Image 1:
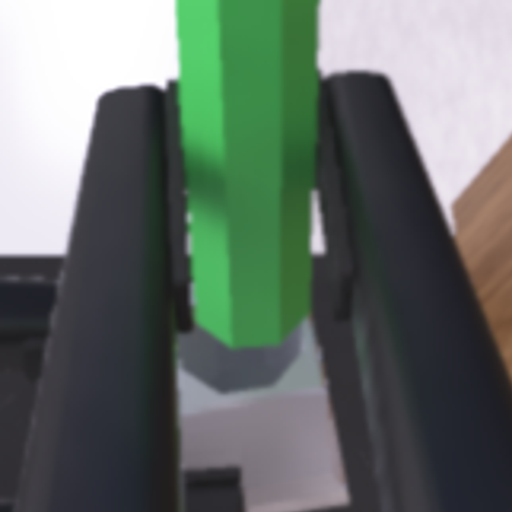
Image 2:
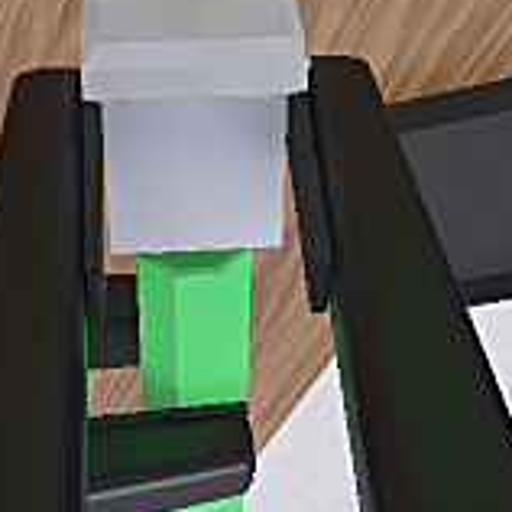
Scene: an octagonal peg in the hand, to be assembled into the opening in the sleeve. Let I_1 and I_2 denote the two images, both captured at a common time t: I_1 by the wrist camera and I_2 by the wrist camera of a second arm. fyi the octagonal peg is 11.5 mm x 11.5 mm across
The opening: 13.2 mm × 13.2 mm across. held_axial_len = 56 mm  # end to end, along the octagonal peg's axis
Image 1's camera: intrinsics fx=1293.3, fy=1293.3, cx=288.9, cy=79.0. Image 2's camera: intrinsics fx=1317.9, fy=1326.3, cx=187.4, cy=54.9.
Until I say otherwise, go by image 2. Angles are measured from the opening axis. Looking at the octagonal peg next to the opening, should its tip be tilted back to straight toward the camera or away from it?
Its tip should be tilted back away from the camera.
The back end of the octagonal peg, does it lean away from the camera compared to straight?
Yes
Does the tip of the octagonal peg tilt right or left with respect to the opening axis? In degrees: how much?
right, 0.2 degrees
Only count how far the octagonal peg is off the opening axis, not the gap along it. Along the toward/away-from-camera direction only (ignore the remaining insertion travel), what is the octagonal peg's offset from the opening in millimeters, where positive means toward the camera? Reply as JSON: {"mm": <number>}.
{"mm": -2}
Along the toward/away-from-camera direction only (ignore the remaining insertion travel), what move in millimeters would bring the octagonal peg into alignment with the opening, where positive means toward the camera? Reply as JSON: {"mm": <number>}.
{"mm": 2}
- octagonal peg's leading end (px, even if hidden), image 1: [251, 301]
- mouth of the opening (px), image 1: [239, 336]
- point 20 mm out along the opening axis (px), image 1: [223, 218]
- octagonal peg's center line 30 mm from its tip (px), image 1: [247, 98]
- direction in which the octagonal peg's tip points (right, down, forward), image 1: [-0.01, 0.71, 0.71]
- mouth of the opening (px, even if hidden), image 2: [192, 196]
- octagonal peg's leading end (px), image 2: [192, 229]
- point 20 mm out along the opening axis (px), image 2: [194, 339]
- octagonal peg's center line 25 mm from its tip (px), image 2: [193, 384]
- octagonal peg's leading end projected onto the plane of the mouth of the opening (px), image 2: [191, 185]
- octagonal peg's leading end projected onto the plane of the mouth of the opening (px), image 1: [255, 333]
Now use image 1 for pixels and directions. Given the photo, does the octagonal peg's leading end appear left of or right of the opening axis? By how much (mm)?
right, 2 mm
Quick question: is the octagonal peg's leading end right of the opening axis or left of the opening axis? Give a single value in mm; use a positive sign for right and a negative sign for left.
2
